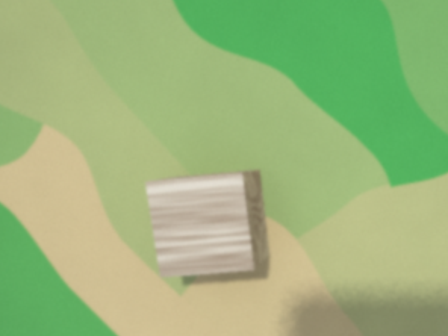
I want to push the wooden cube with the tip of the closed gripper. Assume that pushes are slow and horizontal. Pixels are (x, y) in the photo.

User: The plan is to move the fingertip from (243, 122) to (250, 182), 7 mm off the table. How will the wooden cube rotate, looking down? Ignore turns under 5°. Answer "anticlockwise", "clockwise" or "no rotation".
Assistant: clockwise
